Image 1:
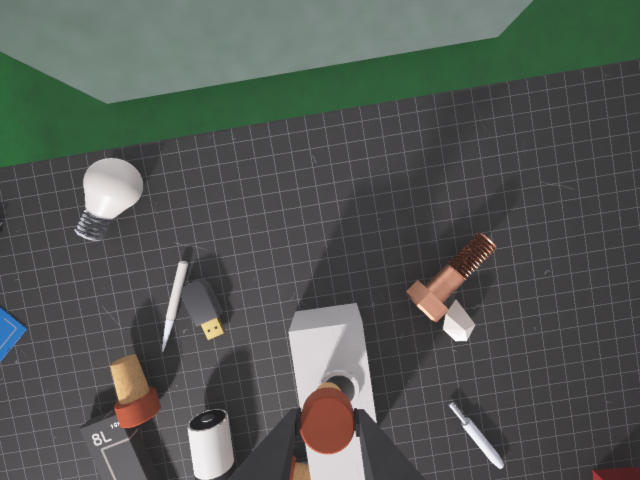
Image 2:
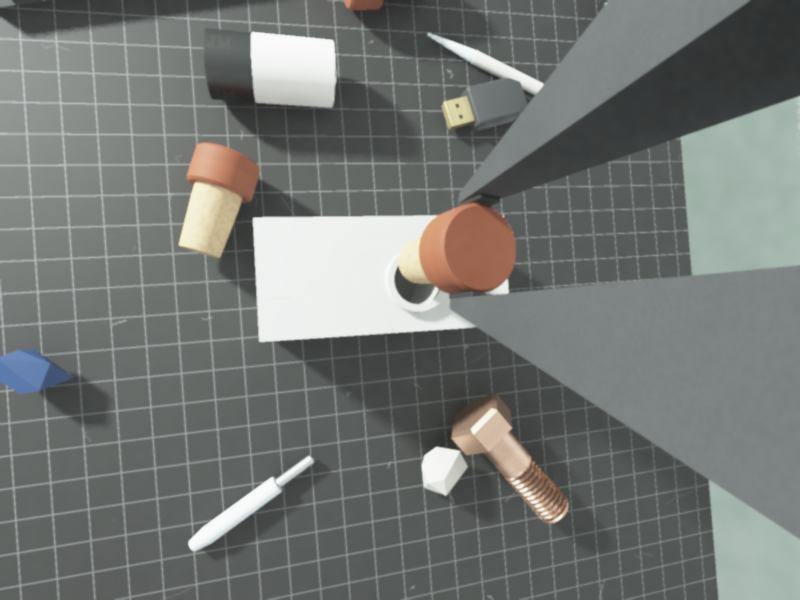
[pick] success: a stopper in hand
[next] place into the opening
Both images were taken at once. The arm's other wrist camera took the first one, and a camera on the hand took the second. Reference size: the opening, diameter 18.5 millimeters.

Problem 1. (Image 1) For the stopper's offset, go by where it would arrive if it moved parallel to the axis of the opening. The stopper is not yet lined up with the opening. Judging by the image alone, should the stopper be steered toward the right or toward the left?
Toward the right
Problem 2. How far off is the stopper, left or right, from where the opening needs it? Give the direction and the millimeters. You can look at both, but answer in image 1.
6.2 mm left
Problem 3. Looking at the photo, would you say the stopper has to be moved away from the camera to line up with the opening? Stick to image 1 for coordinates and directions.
No
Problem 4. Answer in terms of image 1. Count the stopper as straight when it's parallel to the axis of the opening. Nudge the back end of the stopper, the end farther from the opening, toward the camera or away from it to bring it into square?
Away from it
